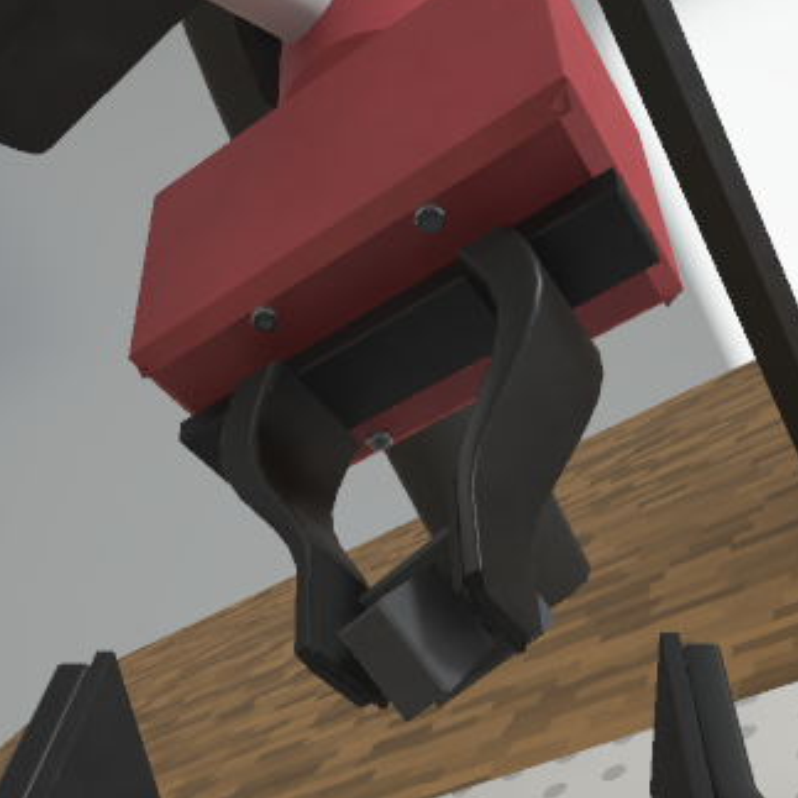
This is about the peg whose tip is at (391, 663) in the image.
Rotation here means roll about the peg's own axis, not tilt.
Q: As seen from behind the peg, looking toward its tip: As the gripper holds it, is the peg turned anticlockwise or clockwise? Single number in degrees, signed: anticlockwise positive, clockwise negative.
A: -13
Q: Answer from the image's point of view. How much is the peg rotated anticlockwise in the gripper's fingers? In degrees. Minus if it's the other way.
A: 13
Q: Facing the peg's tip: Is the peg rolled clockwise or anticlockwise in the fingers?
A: Anticlockwise
